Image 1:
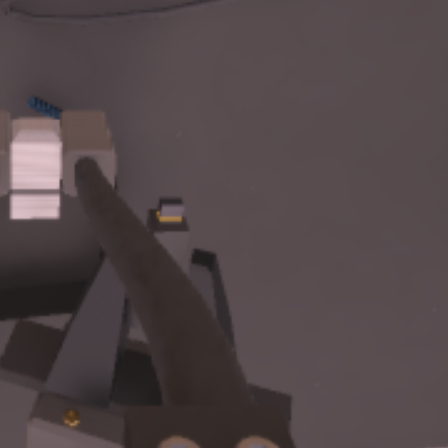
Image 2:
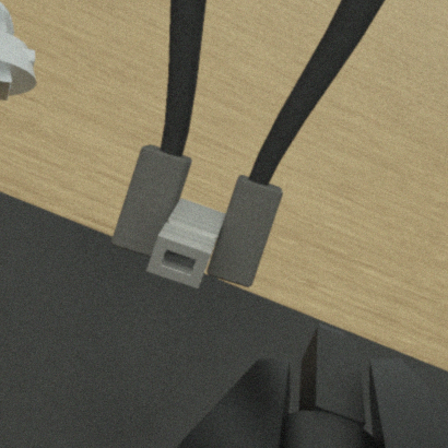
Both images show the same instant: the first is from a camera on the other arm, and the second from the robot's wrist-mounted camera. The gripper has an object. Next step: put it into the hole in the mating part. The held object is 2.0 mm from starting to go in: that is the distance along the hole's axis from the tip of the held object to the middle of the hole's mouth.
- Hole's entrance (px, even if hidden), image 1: (34,206)
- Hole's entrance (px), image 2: (178,262)
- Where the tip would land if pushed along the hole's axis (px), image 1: (172,195)

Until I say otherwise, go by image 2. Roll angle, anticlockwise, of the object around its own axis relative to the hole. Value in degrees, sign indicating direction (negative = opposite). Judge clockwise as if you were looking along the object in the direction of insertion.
-1.5

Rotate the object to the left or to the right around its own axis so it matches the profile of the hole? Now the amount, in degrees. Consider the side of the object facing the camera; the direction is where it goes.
Left, 1.5°
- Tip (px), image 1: (171,201)
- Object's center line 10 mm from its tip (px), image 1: (166,231)

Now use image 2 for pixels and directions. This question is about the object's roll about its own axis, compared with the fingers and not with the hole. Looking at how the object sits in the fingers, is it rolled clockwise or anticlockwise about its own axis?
Clockwise
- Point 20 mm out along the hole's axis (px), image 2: (153,313)
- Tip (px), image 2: (329,333)
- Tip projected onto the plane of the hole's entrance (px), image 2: (329,328)
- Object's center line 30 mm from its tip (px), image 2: (330,433)

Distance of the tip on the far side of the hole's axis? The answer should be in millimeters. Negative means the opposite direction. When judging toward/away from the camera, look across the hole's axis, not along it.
+8.3

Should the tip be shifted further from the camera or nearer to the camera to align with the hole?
Nearer

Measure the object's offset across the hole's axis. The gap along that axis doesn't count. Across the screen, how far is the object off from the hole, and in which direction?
32.6 mm to the right

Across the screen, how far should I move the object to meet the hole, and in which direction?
32.6 mm to the left

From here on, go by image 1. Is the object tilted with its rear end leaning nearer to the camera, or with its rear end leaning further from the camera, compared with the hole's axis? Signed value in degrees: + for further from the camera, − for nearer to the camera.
-0.2
